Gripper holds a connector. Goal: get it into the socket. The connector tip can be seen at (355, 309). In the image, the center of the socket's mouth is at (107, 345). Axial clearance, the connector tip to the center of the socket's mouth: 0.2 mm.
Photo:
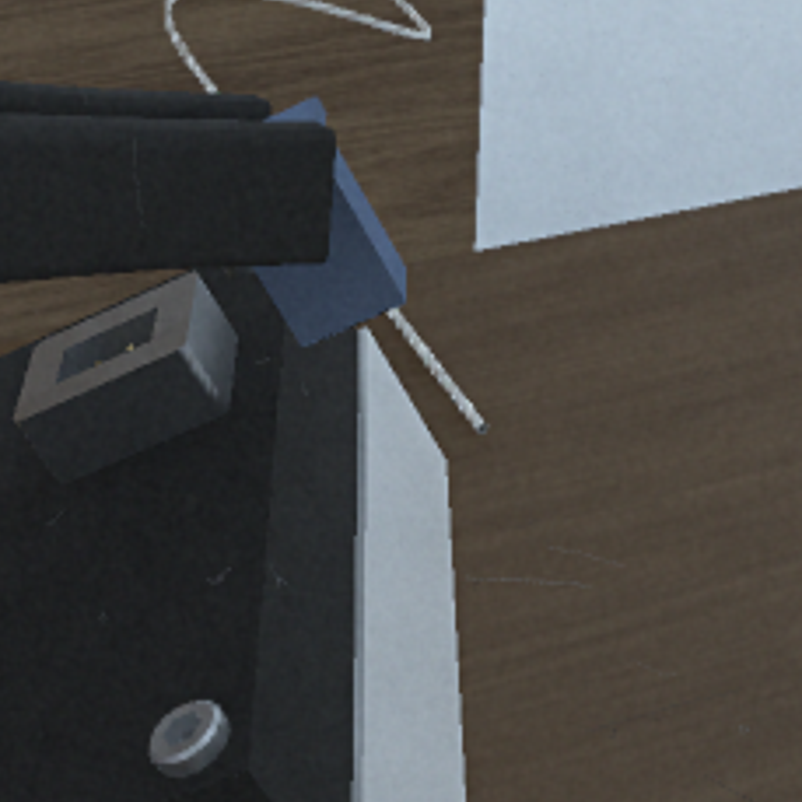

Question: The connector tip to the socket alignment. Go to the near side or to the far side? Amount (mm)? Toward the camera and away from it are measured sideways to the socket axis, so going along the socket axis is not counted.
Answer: 26.3 mm to the far side

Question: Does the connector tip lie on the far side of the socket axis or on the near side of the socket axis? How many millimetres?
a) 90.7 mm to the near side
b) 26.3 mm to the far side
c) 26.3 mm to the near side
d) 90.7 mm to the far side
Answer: c

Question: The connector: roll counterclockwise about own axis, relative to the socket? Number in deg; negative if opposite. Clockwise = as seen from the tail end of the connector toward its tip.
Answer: -1

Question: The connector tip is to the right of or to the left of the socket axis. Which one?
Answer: Right

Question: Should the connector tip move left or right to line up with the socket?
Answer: Left

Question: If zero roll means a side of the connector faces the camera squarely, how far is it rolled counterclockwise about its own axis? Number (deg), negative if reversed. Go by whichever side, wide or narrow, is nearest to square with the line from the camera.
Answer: -16

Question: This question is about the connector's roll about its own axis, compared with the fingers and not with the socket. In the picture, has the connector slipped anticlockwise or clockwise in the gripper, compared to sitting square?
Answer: clockwise

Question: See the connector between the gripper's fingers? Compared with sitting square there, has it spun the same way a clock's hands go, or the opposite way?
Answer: It has spun the same way as a clock's hands, by 27°.
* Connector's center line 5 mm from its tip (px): (332, 270)
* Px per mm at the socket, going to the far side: 3.6
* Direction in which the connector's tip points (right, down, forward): [0.46, 0.77, 0.44]
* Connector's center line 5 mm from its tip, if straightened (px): (332, 270)
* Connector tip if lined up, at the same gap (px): (106, 344)
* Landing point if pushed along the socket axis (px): (356, 311)
